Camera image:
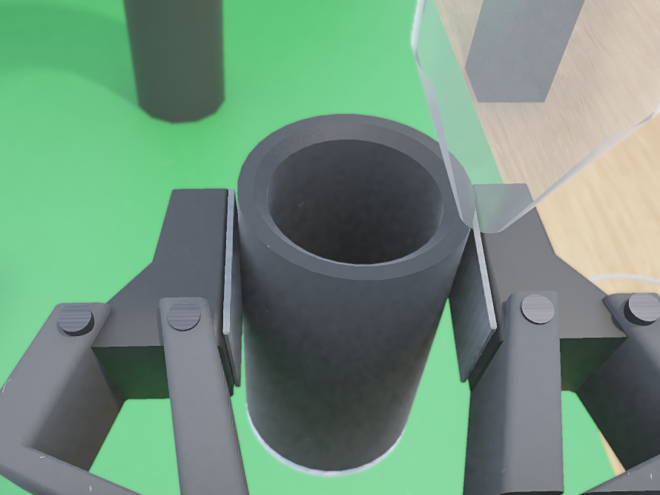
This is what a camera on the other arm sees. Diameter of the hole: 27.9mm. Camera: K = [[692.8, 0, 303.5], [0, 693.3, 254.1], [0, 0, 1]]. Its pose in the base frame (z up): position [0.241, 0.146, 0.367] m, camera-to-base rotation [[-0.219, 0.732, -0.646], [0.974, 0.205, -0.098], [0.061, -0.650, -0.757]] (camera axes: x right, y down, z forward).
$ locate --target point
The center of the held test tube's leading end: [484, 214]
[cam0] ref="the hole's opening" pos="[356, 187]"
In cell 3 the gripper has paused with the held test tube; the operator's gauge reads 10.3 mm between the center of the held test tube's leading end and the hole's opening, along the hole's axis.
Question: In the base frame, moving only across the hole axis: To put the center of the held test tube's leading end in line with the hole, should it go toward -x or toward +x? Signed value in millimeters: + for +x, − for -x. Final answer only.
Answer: -11.6

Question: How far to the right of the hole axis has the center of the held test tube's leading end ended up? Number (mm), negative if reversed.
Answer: 18.4

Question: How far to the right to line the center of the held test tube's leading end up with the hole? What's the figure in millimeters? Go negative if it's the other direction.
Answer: -18.4

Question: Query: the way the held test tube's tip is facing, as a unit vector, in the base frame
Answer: [0.00, 0.02, -1.00]

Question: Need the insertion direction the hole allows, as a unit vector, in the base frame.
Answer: [0.00, 0.02, -1.00]

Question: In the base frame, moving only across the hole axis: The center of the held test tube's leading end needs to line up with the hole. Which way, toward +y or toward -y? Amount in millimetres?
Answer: 18.0 mm -y

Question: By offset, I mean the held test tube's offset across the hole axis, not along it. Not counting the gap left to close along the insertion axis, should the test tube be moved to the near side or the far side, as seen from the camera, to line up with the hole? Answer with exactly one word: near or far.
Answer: far
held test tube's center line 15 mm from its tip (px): [515, 122]
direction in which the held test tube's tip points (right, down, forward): [-0.04, 0.65, 0.76]
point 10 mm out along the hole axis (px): [363, 137]
